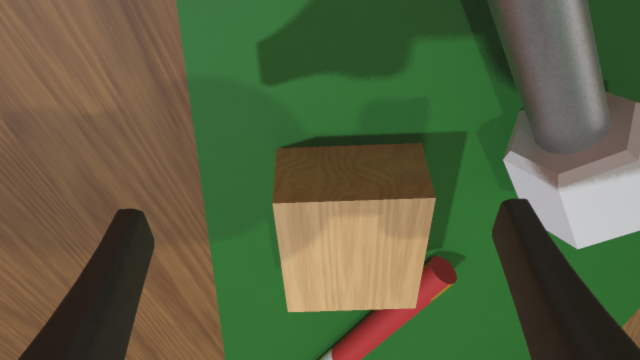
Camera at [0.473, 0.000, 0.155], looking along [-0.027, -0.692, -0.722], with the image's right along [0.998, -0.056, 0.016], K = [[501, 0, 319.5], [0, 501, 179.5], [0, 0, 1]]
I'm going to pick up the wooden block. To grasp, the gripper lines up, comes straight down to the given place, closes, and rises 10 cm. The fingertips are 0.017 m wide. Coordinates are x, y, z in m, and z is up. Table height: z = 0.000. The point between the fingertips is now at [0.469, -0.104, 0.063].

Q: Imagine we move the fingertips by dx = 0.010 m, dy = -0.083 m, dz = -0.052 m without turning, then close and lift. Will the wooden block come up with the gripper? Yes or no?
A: Yes

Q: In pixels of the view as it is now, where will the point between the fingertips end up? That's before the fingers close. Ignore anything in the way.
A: [350, 254]

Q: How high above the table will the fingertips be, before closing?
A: 0.011 m
